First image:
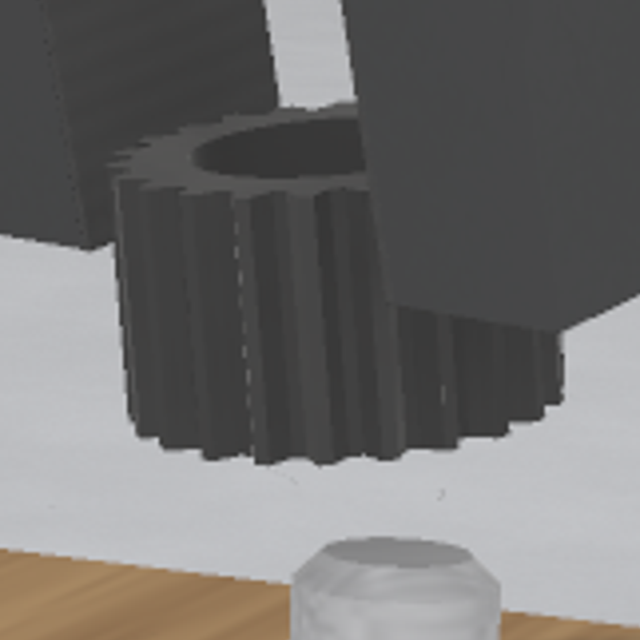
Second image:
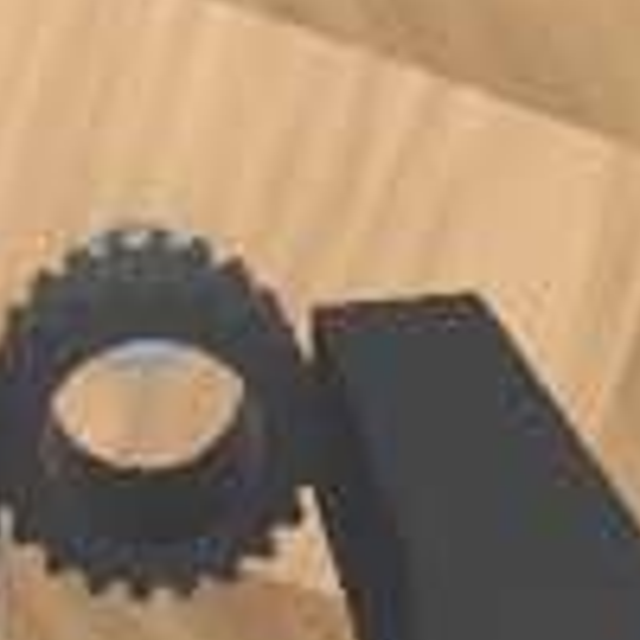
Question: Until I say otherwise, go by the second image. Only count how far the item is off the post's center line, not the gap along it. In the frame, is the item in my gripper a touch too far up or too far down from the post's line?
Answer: down
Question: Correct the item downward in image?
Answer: No
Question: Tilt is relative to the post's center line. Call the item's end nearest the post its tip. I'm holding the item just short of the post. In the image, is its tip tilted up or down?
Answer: Up
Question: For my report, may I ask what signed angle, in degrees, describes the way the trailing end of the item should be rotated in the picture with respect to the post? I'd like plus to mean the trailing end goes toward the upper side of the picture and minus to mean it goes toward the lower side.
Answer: +9°
